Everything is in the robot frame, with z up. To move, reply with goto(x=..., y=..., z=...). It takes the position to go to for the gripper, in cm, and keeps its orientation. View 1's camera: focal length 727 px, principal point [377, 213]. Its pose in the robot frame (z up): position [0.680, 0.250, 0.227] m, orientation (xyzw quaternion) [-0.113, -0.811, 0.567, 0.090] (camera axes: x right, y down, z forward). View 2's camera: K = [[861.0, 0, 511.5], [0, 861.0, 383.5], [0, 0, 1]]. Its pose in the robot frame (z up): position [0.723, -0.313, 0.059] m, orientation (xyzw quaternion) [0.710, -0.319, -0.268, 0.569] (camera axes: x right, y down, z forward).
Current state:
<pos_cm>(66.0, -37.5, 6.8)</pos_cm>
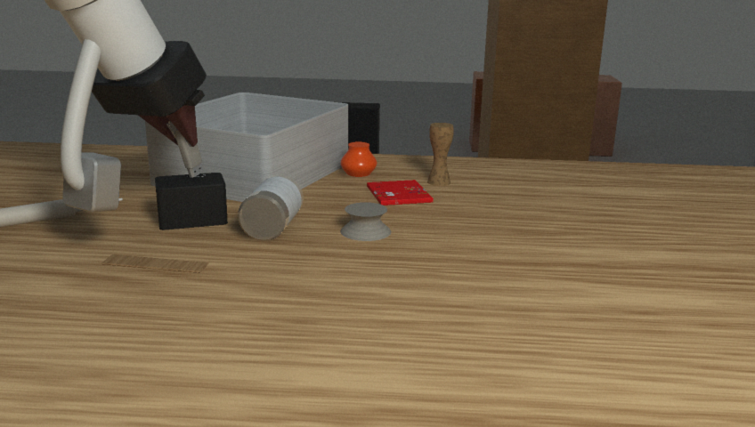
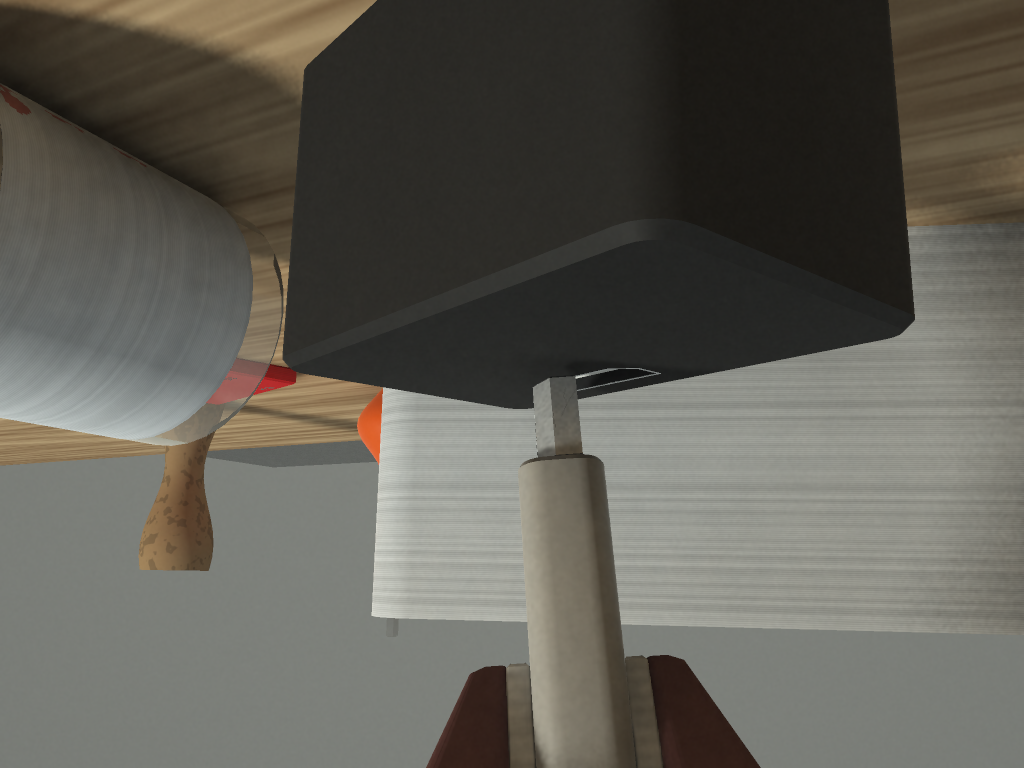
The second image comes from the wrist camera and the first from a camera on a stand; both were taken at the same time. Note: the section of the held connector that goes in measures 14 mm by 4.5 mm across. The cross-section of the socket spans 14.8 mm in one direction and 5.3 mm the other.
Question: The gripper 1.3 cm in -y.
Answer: goto(x=66.0, y=-38.8, z=6.8)
